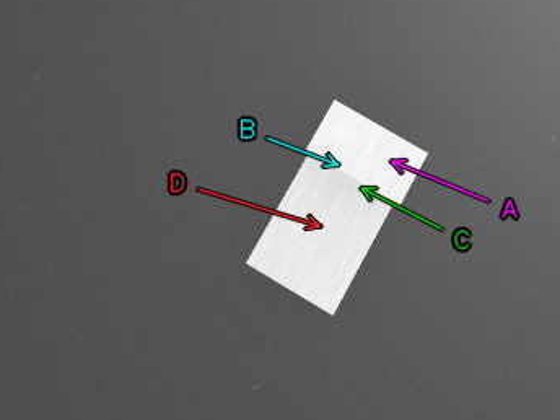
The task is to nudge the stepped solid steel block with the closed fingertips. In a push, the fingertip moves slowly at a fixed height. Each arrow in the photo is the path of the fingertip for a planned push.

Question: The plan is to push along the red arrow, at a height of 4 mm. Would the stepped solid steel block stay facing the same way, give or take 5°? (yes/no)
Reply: no
